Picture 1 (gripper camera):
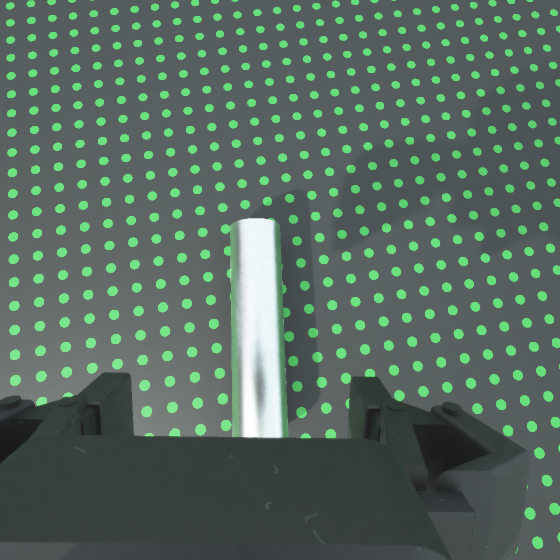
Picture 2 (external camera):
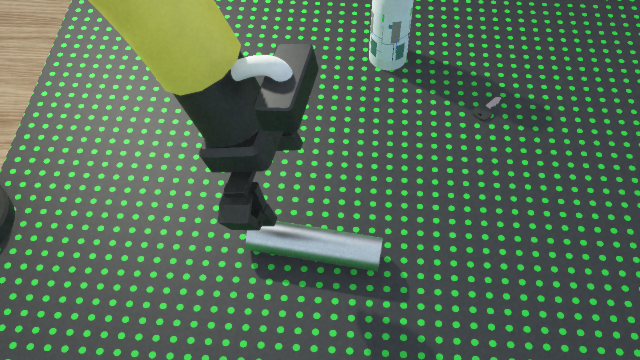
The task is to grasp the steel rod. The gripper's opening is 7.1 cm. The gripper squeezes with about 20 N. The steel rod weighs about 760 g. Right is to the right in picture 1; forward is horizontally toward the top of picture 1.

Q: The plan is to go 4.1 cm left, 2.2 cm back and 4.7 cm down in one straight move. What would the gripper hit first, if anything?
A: Nothing
